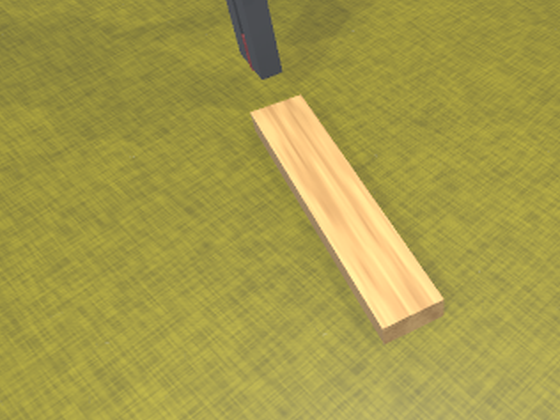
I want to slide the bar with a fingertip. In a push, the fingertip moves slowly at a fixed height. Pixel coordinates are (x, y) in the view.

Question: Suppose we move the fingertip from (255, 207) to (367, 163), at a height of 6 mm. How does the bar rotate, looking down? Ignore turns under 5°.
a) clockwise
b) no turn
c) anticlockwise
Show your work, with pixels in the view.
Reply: In the view, it goes mostly right.
The center of mass is at (337, 204).
The push's line passes above the center of mass.
Pushing right, above the center of mass, turns it clockwise.
Answer: a
